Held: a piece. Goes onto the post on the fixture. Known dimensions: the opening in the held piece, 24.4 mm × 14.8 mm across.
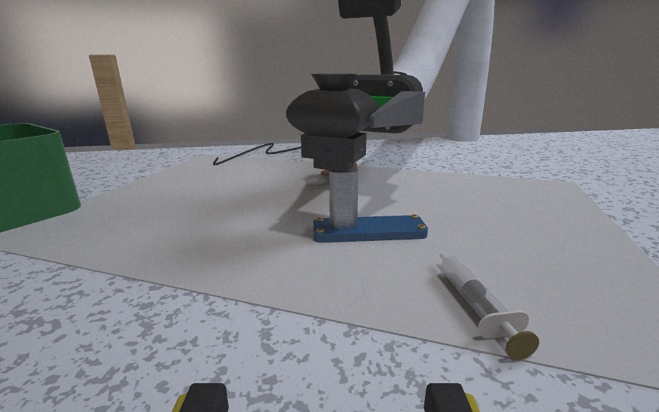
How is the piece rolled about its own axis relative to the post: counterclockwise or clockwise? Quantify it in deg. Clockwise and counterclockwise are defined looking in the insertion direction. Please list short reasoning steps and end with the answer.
Across its leading end, its midline runs from (318, 165) to (350, 168)
Matched to the post, that would run from (316, 167) to (351, 166)
So it's rolled about 28° clockwise
Final answer: 28° clockwise
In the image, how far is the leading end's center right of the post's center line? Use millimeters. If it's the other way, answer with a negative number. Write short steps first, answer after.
Leading end at (334, 167), post at (343, 170)
Gap along the axis ≈ 1.8 mm
Pushed straight on, it lands at (334, 169)
Its miss has a component of 9.8 px left
Scale that way ≈ 1.26 px/mm
Offset = 9.8 / 1.26 = 7.8 mm
Final answer: -7.8
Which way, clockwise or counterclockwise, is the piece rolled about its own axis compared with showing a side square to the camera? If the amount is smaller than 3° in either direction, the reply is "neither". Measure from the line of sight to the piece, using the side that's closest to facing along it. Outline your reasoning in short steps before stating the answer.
Across its leading end, its midline runs from (318, 165) to (350, 168)
Square to the camera, that would run from (316, 167) to (351, 166)
So it's rolled about 24° clockwise
Final answer: clockwise
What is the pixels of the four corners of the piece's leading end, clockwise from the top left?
(312, 168), (323, 162), (354, 165), (346, 172)
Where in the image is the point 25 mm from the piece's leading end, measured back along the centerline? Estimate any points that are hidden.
(333, 135)
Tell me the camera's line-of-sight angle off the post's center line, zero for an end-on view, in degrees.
74
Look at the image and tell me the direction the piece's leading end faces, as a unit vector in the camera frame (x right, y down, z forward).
[0.01, 0.93, 0.38]
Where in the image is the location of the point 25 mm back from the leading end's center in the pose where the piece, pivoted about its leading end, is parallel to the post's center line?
(333, 135)
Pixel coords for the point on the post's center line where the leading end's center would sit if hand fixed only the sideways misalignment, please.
(343, 167)
